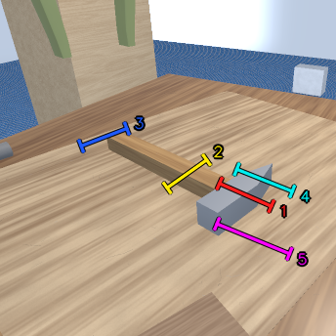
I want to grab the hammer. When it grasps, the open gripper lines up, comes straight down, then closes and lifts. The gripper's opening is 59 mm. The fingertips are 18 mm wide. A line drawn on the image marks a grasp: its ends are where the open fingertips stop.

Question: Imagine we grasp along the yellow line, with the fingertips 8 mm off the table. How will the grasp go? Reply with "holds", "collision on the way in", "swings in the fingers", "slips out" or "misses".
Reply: holds
